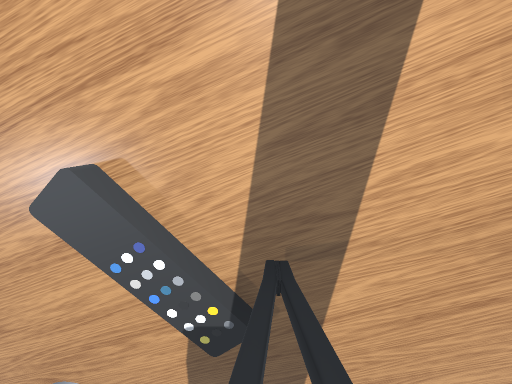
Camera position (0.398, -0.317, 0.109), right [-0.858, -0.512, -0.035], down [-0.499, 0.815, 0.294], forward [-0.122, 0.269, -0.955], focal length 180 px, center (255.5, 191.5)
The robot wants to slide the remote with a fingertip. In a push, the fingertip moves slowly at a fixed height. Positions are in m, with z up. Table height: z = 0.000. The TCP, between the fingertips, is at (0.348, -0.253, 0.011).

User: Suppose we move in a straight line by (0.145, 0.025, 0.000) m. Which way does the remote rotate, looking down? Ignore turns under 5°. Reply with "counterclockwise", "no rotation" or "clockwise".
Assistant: counterclockwise

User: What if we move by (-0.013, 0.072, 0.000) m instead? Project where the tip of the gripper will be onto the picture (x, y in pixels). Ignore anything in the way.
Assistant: (240, 341)
